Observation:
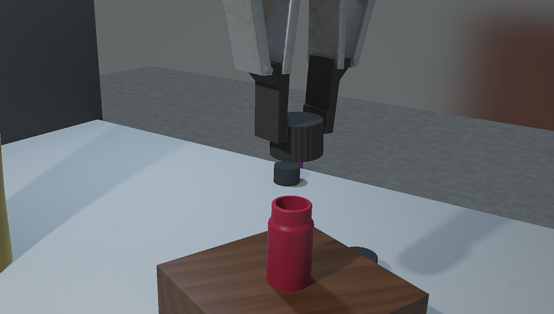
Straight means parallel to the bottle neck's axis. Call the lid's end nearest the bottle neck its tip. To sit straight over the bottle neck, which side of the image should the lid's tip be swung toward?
Left
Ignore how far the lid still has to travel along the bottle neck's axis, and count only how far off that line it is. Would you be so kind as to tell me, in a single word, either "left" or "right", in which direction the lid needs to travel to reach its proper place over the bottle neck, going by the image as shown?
left
